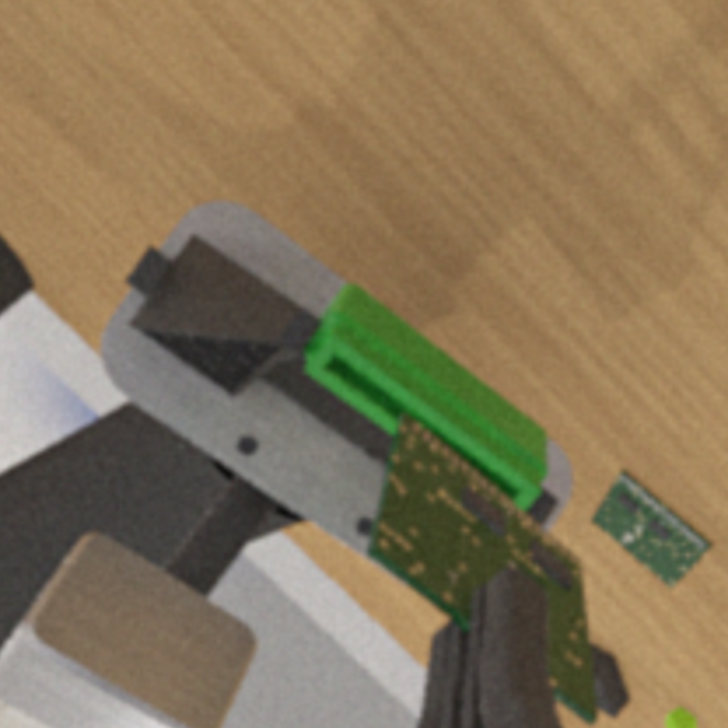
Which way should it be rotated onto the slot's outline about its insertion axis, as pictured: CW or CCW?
CCW
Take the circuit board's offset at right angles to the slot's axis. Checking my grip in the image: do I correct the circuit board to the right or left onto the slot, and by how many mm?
Left, 12.2 mm
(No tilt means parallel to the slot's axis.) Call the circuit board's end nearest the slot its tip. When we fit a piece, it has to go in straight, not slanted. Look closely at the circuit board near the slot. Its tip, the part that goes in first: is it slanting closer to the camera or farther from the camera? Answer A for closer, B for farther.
B
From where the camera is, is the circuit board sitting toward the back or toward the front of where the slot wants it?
back
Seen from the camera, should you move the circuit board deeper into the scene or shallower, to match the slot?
Shallower
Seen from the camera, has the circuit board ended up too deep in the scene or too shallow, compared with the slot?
Too deep
